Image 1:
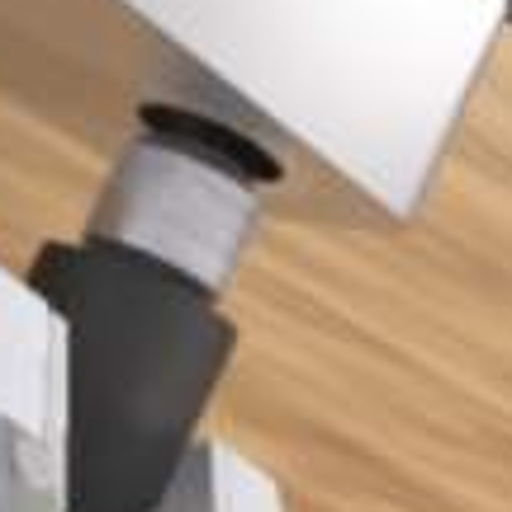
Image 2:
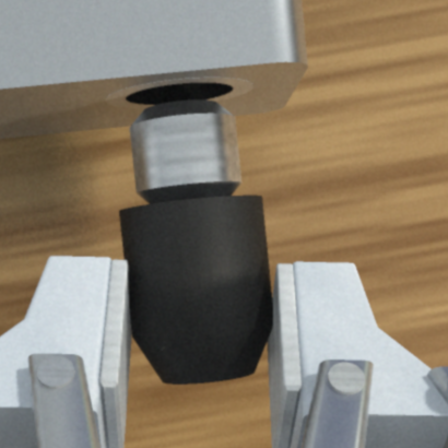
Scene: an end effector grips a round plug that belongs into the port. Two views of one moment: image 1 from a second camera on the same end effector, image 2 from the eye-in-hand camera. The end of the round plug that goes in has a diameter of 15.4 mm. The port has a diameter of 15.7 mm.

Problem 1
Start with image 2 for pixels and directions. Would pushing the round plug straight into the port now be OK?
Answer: Yes. It's lined up and straight, so push it straight in.
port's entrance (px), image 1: (209, 143)
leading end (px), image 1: (201, 161)
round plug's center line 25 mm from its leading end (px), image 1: (91, 392)
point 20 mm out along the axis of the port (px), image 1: (122, 327)
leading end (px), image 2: (180, 107)
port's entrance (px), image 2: (179, 93)
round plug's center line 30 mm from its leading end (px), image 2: (201, 313)
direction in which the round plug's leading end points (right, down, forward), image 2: [-0.10, -0.99, -0.04]
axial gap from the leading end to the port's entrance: 1.9 mm
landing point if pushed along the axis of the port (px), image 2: (179, 93)
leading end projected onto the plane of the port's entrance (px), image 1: (209, 143)
